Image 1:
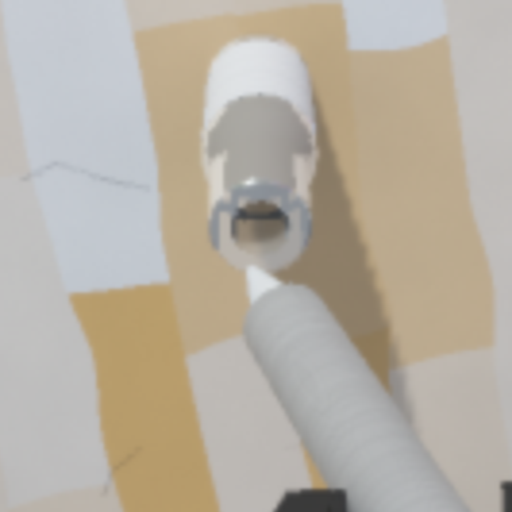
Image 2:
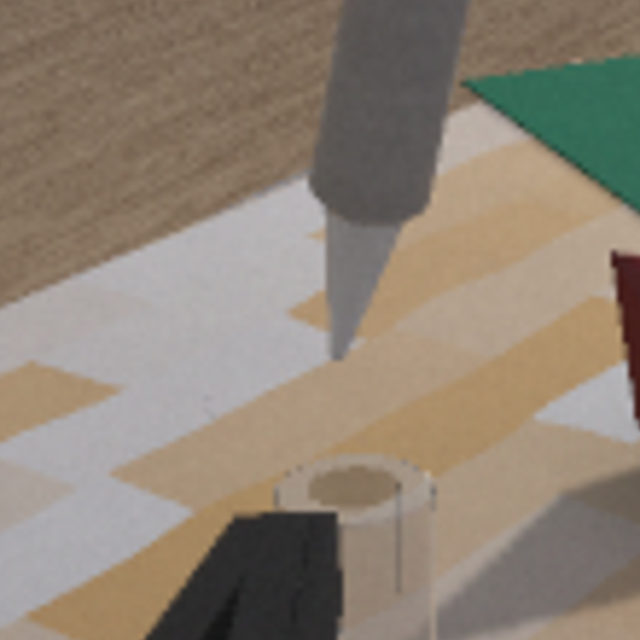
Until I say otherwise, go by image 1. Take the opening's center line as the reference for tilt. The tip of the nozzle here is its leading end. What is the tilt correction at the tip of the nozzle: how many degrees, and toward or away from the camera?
1.6° toward the camera
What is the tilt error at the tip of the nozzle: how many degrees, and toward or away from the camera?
1.6° away from the camera
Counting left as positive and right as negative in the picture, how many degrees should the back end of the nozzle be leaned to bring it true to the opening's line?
14.1°
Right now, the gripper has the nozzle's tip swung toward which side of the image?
Left
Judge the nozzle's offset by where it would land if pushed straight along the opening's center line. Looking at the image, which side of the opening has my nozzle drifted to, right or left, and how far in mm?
Left, 1.1 mm
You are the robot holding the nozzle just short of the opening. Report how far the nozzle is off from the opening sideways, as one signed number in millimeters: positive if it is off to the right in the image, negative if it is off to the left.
-1.1 mm
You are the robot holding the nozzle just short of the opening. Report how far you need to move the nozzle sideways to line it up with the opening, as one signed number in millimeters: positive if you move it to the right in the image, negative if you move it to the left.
+1.1 mm
